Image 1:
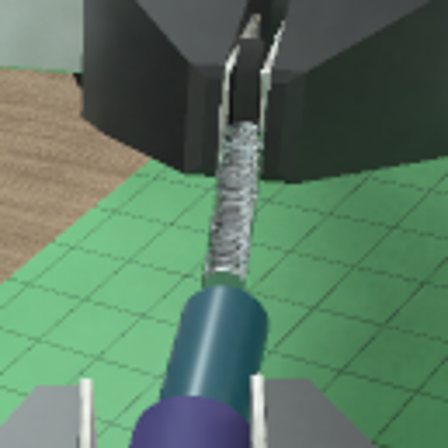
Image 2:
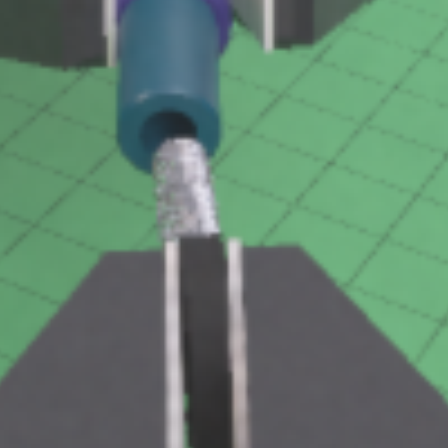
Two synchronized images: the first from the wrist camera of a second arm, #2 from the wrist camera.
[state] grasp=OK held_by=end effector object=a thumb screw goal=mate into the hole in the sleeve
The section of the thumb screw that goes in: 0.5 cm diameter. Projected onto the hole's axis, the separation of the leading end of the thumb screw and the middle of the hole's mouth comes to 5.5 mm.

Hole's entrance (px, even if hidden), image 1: [225, 320]
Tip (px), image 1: [223, 285]
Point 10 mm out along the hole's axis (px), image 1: [238, 266]
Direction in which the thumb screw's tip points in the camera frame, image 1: [-0.18, 0.74, -0.65]
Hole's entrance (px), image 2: [168, 135]
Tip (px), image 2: [180, 163]
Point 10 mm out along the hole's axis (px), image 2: [169, 196]
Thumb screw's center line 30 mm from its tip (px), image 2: [203, 334]
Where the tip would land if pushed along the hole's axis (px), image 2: [179, 130]
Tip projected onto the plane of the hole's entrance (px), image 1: [216, 315]
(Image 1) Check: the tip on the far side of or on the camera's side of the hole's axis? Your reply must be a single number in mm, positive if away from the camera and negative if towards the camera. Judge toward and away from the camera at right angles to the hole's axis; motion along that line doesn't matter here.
0
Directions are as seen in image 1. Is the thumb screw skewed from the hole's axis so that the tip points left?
No
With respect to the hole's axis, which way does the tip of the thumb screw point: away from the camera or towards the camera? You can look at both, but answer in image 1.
Away
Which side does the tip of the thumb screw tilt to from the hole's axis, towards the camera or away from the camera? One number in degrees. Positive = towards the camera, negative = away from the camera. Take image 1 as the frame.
-7
